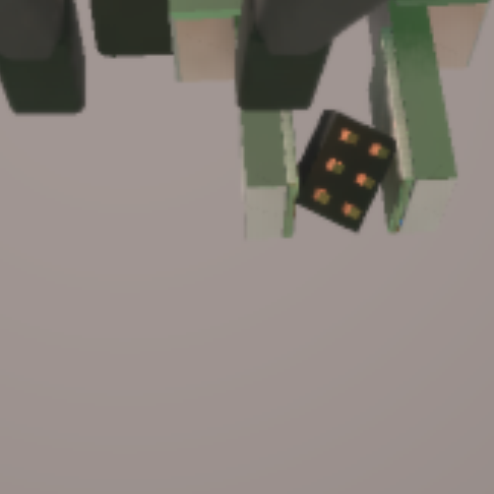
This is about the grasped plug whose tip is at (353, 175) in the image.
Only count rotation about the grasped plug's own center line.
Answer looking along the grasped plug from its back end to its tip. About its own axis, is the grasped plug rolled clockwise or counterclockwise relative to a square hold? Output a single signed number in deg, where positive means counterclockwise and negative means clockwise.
28.6

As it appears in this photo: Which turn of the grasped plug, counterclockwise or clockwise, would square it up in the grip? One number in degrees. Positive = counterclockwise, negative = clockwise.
28.6

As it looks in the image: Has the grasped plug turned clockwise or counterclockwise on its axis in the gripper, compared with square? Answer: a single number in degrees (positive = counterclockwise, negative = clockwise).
-28.6
